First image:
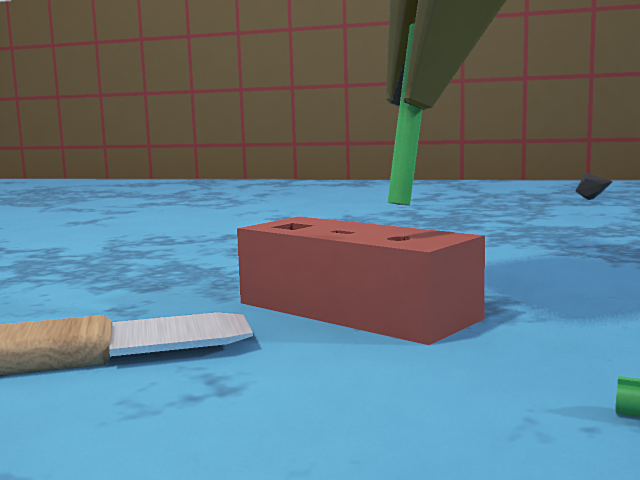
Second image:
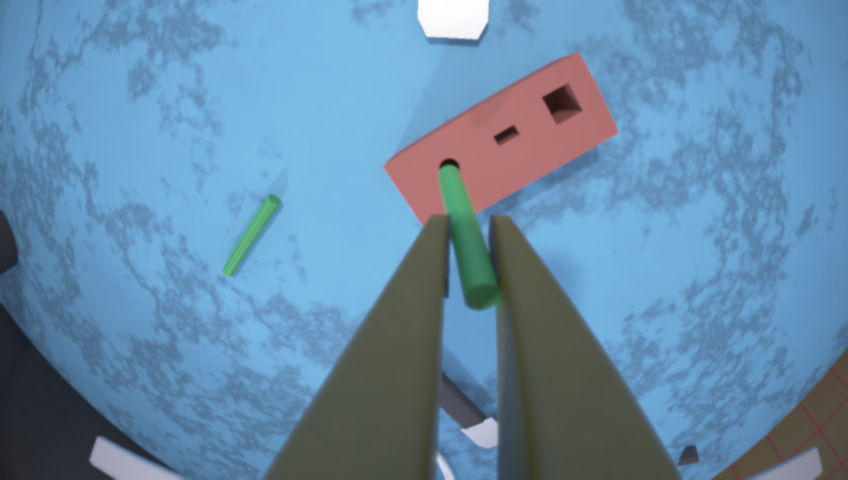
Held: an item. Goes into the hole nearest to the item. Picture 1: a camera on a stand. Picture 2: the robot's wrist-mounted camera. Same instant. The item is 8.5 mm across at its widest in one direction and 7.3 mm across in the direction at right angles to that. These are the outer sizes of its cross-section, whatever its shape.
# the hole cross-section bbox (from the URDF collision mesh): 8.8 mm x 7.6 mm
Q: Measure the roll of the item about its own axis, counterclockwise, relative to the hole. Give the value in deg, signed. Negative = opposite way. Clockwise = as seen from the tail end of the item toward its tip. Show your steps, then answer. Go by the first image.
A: Across its tip, its midline runs from (387, 202) to (410, 205)
Matched to the hole, that would run from (389, 203) to (408, 204)
So it's rolled about 31° counterclockwise
So: 31
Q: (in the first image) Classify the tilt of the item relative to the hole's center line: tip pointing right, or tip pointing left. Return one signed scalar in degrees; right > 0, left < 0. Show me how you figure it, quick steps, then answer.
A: Tip at (398, 203)
30 mm back along its center line: (410, 110)
If it were straight, that would be at (397, 108)
The difference has a component of 12.9 px right
At about 3.18 px/mm, that's 12.9 / 3.18 = 4.1 mm
Its tail end leans asin(4.1 / 30) = 8° that way, so its tip points left
So: -8
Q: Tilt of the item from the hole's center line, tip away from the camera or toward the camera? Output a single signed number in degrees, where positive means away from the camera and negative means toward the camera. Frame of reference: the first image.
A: -12
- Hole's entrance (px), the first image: (398, 238)
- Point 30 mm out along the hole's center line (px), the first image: (397, 145)
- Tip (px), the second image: (449, 175)
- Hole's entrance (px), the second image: (449, 168)
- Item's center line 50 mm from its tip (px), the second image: (476, 274)
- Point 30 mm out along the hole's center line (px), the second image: (448, 190)
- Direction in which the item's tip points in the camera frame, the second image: [-0.06, -0.57, 0.82]
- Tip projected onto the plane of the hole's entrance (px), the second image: (449, 168)
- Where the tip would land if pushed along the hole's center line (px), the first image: (399, 238)
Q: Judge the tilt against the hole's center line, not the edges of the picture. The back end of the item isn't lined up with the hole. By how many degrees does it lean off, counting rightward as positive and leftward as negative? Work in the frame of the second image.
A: +8°
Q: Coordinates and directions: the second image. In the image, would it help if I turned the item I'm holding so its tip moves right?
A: Yes
